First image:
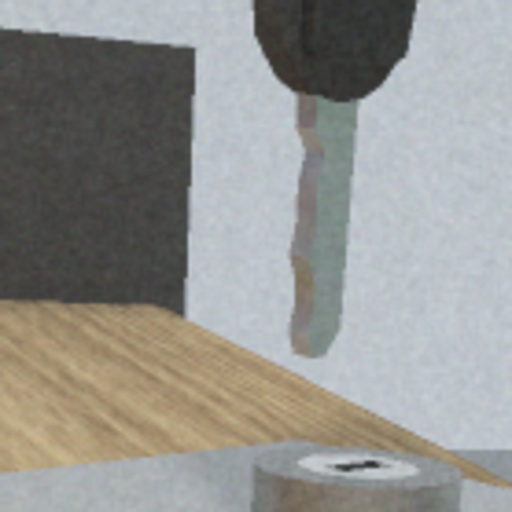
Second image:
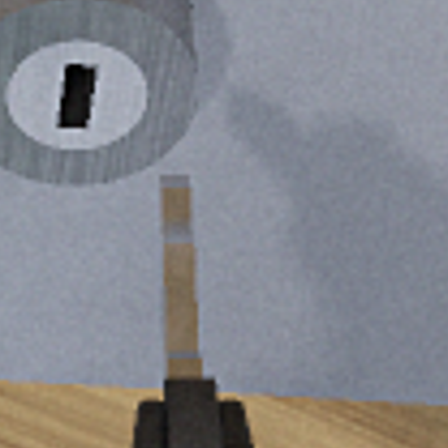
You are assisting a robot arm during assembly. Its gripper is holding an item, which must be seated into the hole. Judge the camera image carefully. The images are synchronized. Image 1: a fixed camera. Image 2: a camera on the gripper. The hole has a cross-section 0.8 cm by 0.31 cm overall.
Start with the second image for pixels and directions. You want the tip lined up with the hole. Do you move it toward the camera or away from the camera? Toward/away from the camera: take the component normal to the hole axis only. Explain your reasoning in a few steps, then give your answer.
The second image: tip at (174, 184), hole at (77, 96)
The first image: tip at (308, 355), hole at (358, 466)
Let g be the gap along the axis, d the offset away from the second image's camera, and s the offset to the right in the second image
s ≈ 8.6 mm
In the second image it looks 8.5 mm out along the axis: 0.65 g + 0.76 d - 0.03 s = 8.5
In the first image it looks 12.3 mm out along the axis: 0.98 g + 0.16 d + 0.1 s = 12.3
Solving: g = 11.4 mm, d = 1.8 mm
Final answer: toward
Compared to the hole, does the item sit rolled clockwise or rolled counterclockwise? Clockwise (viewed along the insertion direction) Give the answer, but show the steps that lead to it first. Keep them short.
Across its tip, its midline runs from (159, 184) to (188, 184)
Matched to the hole, that would run from (159, 182) to (188, 185)
So it's rolled about 7° counterclockwise
Final answer: counterclockwise
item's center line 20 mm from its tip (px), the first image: (322, 179)
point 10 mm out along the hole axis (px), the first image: (364, 379)
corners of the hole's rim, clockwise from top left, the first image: (324, 467), (372, 461), (392, 465), (344, 472)
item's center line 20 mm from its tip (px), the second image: (181, 340)
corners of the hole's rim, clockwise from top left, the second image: (66, 63), (98, 65), (87, 128), (56, 126)
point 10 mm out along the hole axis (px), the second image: (80, 166)
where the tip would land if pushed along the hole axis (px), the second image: (166, 104)
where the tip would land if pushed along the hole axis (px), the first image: (303, 453)
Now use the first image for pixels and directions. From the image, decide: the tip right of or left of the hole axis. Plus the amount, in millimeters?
6.3 mm left
